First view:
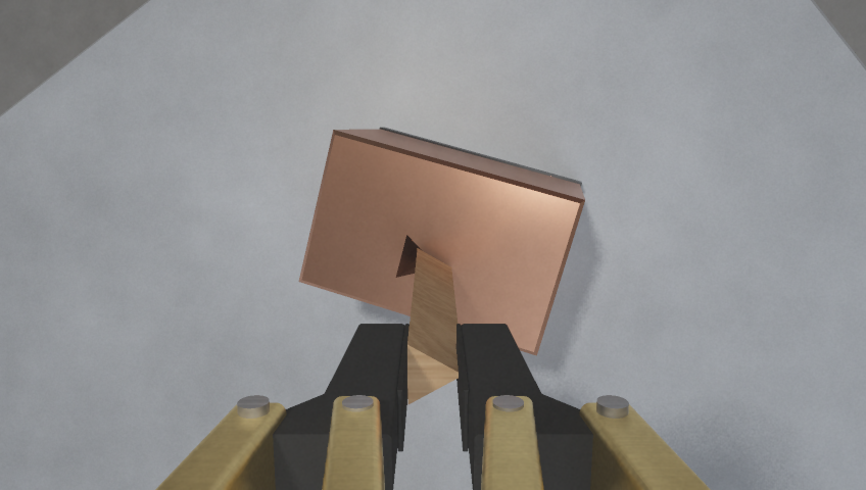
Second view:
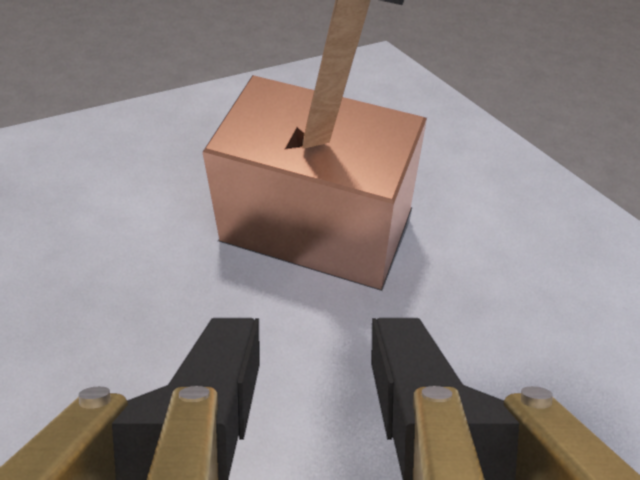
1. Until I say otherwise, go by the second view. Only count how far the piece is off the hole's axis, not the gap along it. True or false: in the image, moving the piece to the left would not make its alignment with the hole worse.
True
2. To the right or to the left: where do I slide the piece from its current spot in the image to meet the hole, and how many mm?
To the left, 5.2 mm
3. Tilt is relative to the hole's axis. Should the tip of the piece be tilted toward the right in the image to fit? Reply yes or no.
yes
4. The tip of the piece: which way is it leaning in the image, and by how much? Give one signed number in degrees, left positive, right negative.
10°
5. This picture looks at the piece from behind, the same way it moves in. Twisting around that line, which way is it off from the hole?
Counterclockwise.
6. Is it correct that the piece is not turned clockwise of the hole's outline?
Yes
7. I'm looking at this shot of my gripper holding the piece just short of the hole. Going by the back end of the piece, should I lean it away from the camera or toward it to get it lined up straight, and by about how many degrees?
Away from the camera, 4°
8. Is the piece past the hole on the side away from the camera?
No
